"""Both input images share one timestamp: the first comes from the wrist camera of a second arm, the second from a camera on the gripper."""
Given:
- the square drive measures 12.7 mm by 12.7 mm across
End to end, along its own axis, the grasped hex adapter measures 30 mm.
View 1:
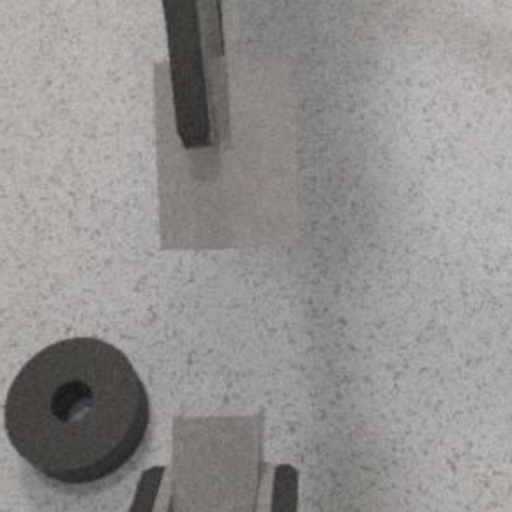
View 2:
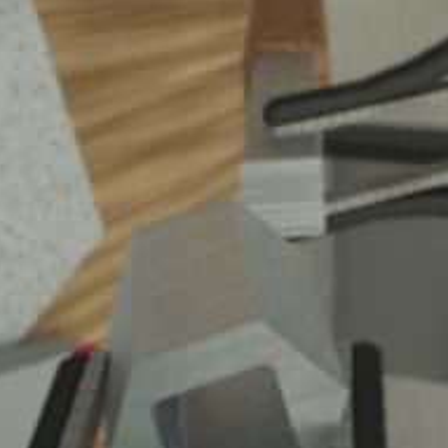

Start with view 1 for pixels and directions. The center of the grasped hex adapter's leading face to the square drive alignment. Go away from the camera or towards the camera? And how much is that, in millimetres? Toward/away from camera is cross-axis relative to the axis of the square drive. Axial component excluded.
9 mm towards

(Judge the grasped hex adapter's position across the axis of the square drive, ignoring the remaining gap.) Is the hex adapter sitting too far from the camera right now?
Yes

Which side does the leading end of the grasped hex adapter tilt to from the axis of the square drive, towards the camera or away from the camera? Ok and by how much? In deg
8.3° away

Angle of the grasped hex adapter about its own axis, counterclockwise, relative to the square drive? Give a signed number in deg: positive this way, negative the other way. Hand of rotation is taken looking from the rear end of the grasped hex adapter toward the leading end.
12.7

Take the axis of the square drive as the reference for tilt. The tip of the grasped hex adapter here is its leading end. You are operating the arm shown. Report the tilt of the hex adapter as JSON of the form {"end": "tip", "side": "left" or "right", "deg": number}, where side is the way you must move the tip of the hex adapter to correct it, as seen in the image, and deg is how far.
{"end": "tip", "side": "left", "deg": 2.9}

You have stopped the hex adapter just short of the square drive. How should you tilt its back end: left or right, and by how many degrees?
Right, 2.9°

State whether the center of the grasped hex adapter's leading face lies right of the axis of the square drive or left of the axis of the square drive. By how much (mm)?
1 mm right

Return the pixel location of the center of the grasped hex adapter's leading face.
x=227, y=241

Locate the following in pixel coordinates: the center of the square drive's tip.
x=220, y=409

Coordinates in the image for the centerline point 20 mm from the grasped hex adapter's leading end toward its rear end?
x=222, y=125

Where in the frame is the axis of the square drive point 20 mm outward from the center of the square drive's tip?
x=221, y=279

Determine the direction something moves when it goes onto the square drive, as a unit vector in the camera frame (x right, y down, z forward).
[0.02, 0.99, -0.17]

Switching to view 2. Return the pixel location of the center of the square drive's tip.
x=282, y=198

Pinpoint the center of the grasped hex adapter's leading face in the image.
x=207, y=287

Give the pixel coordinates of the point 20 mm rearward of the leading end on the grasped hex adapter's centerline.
x=220, y=377

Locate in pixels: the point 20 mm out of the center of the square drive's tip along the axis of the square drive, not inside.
x=279, y=258

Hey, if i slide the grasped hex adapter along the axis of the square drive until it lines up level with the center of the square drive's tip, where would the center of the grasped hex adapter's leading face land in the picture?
x=222, y=202

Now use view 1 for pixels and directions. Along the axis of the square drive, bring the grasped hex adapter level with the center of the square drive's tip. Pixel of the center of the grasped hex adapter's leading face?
x=226, y=401

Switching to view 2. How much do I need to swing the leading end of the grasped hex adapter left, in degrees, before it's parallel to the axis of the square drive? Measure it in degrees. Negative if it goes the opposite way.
-8.8

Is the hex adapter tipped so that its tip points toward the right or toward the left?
Its tip points toward the left.
